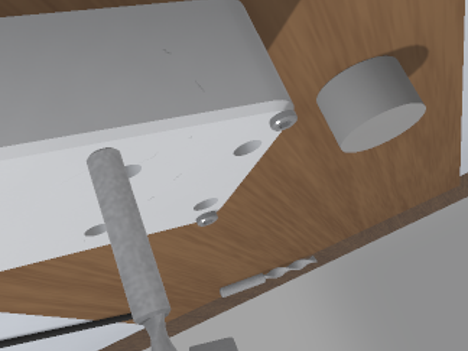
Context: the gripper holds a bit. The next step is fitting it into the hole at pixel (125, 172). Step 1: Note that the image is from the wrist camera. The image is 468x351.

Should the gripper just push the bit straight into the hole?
No. Shift the bit 3.3 mm right and 25.3 mm to the far side. Then slide it straight in.
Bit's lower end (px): (102, 154)
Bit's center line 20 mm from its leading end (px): (133, 252)
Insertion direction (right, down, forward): [-0.35, -0.84, 0.42]
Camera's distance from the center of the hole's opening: 15.6 cm
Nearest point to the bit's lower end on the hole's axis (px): (133, 193)
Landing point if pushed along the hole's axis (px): (93, 130)
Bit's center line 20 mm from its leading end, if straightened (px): (136, 251)
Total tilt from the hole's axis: 2°
